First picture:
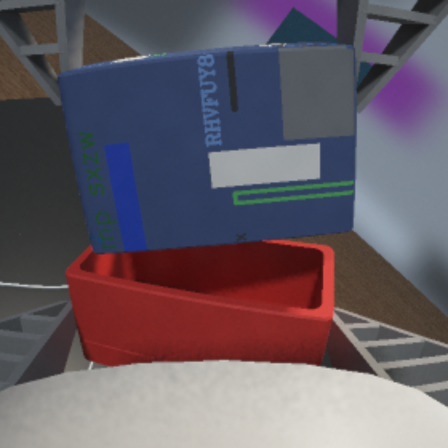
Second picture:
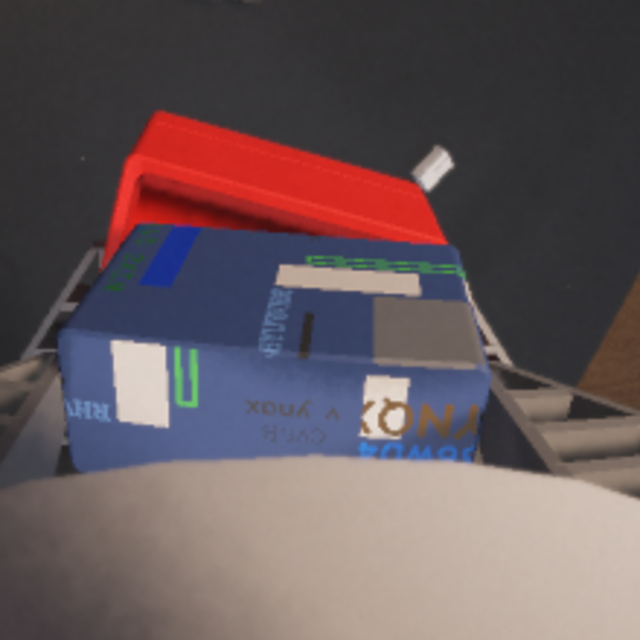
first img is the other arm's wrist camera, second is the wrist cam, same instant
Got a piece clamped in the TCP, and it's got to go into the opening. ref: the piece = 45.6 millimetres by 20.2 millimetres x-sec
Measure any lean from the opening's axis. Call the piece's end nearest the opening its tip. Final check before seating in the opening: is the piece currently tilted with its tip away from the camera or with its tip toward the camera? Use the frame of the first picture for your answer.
It is tilted with its tip 2° toward the camera.
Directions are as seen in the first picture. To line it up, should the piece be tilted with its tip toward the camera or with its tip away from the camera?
Tilt it 2° with its tip away from the camera.
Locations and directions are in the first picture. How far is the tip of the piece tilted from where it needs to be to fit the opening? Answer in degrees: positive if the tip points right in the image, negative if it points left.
+6°
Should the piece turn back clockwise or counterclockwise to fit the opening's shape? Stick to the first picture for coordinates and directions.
clockwise
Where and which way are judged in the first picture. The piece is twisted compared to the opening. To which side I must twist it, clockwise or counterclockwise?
Clockwise
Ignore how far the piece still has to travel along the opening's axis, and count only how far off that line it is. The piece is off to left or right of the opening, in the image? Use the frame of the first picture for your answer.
Right
